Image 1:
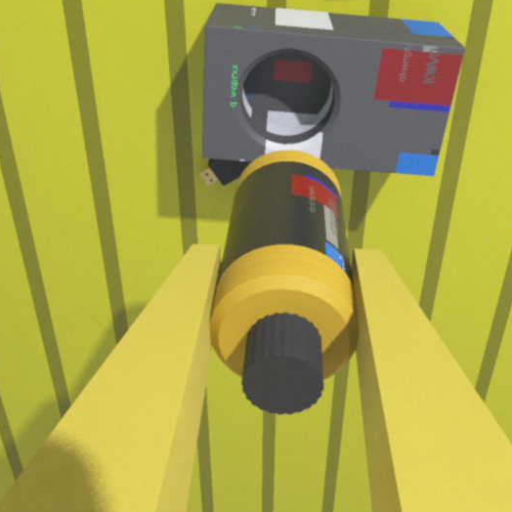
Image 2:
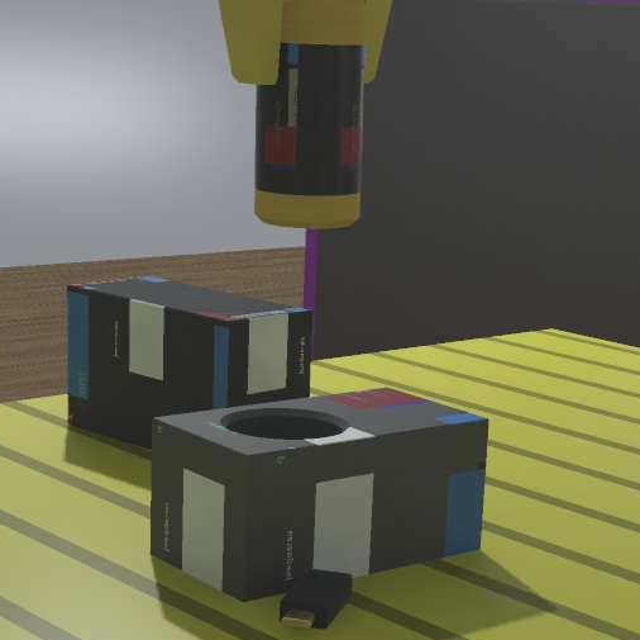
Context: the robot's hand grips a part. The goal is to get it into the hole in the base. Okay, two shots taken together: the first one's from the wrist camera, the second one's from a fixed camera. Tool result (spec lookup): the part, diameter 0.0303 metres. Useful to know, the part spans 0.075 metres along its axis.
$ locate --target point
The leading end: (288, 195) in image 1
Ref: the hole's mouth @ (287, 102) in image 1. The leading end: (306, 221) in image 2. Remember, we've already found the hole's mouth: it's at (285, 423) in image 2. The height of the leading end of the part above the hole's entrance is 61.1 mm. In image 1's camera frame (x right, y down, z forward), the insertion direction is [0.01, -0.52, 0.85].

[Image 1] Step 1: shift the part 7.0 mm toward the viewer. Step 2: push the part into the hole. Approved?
Yes. It's already straight, so go ahead.
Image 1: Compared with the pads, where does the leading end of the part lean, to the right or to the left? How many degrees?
0 degrees
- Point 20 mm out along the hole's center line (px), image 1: (288, 121)
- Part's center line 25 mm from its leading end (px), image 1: (286, 241)
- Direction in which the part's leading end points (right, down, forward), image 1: [0.04, -0.53, 0.85]
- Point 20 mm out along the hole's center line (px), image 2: (287, 357)
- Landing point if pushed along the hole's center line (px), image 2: (299, 428)
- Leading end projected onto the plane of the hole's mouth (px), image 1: (286, 120)
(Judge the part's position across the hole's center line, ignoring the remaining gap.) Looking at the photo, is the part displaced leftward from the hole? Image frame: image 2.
No
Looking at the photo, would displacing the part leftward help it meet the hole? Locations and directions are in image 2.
Yes
